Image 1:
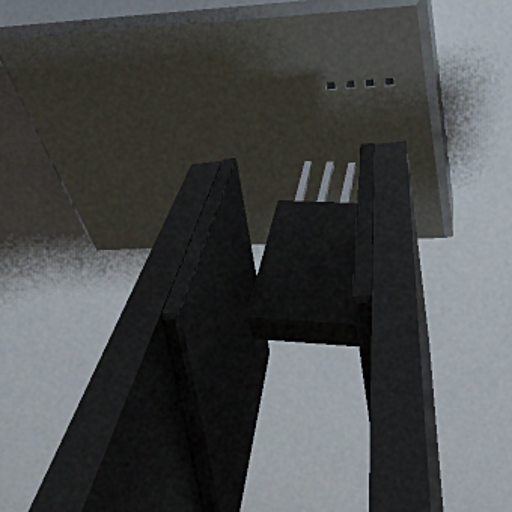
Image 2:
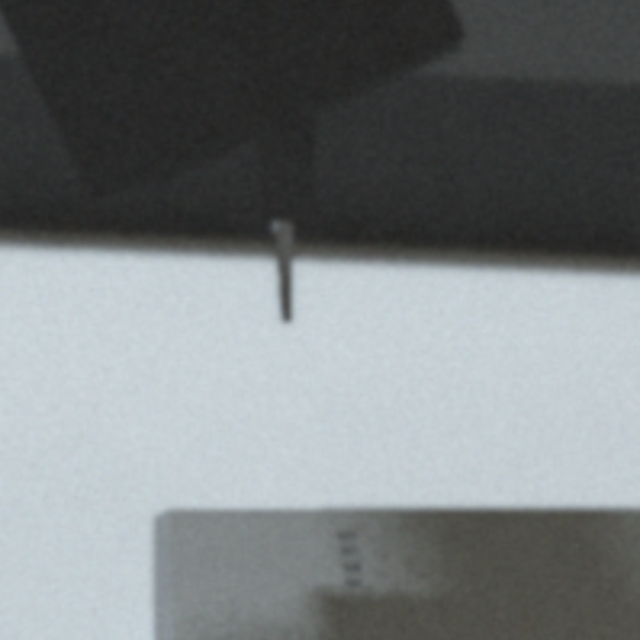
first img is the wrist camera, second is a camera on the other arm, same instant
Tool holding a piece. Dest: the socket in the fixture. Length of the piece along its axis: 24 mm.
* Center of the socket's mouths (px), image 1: (359, 84)
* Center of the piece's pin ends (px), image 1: (341, 164)
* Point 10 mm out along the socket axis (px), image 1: (355, 139)
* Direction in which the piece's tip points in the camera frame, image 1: [0.21, -0.70, 0.69]
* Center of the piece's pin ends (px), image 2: (284, 295)
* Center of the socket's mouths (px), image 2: (351, 558)
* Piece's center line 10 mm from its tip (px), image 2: (282, 145)
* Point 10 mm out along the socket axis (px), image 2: (355, 420)
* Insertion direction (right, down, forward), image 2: [-0.05, 0.89, 0.45]
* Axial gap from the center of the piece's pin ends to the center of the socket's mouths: 18.7 mm
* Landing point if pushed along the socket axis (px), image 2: (280, 561)
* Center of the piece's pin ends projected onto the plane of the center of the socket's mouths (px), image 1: (351, 56)
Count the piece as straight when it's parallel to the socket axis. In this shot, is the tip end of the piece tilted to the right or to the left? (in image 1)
It's tilted to the right.
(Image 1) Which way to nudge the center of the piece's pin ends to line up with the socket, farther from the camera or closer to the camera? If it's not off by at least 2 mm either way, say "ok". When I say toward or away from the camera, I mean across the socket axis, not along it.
Farther
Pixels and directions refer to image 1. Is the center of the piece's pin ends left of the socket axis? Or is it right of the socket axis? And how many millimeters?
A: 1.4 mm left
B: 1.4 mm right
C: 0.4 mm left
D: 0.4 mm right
A
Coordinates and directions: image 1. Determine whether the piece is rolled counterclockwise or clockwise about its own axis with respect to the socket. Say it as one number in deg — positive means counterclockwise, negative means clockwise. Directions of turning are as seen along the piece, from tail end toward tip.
-1.0
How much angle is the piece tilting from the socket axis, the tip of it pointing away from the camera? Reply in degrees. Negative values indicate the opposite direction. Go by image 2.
+5.4
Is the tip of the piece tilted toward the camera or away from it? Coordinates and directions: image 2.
away
